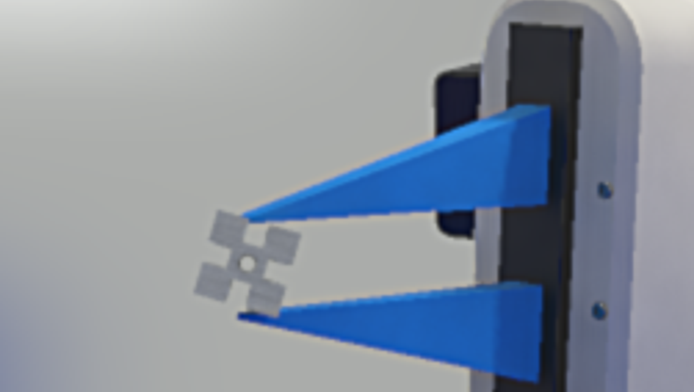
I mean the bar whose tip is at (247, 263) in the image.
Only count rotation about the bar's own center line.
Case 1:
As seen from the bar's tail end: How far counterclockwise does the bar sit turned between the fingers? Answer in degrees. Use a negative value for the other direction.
14

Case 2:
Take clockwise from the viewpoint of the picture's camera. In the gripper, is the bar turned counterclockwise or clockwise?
Clockwise

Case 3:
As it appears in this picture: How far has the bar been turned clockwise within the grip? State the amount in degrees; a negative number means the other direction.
14
